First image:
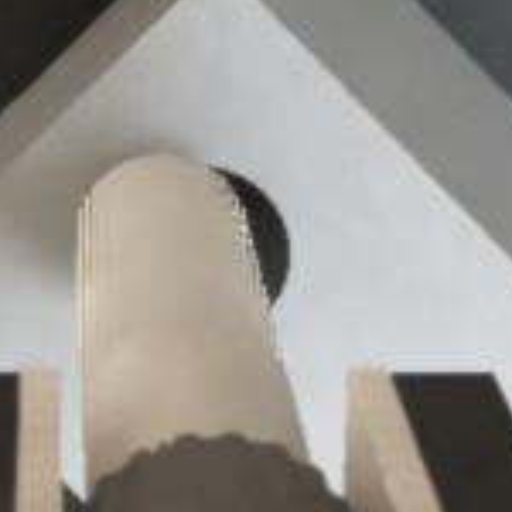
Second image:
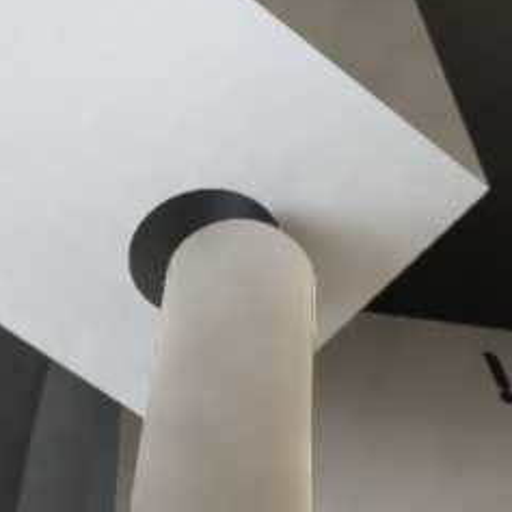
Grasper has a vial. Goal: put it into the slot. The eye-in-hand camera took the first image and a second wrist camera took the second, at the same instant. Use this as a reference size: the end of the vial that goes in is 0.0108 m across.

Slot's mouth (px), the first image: (199, 253)
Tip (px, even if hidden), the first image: (160, 234)
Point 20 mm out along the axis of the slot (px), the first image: (169, 352)
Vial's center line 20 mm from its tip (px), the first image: (175, 333)
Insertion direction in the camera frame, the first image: [0.14, -0.33, 0.93]
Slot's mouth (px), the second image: (206, 255)
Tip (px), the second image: (241, 275)
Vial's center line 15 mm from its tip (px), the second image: (228, 414)
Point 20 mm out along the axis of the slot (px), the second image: (228, 444)
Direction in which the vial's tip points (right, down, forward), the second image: [0.00, -0.39, 0.92]
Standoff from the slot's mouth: 0.8 mm
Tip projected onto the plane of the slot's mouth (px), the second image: (240, 268)
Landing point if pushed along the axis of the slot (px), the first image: (162, 230)
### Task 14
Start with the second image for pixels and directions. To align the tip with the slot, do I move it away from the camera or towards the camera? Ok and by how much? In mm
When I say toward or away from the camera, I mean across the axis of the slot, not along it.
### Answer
1.6 mm towards
